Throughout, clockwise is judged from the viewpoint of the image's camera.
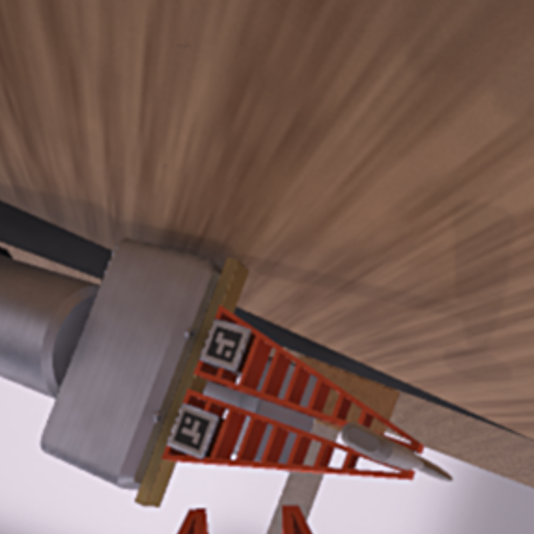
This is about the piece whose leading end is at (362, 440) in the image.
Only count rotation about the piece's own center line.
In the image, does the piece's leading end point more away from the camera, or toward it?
toward
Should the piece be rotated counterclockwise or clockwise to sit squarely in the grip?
counterclockwise
